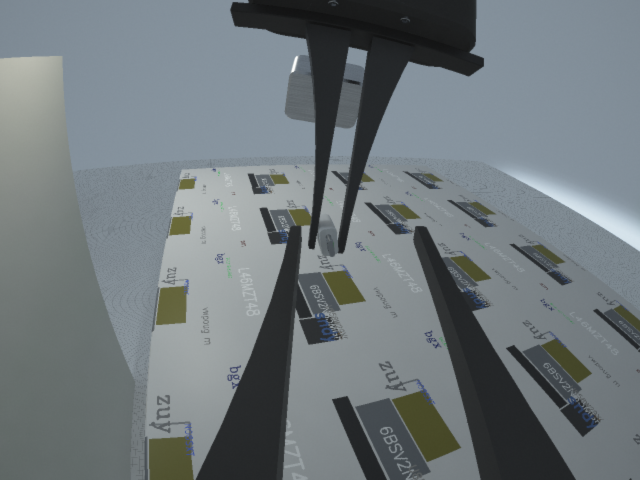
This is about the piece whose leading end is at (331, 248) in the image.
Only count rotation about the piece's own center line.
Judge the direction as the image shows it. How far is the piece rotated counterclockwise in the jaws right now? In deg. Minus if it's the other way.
18

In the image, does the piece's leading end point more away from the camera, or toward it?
toward

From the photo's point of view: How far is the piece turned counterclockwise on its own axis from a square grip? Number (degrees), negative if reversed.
18

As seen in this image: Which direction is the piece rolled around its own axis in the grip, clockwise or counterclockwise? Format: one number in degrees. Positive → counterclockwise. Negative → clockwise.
18

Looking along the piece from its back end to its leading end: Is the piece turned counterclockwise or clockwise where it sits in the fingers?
clockwise
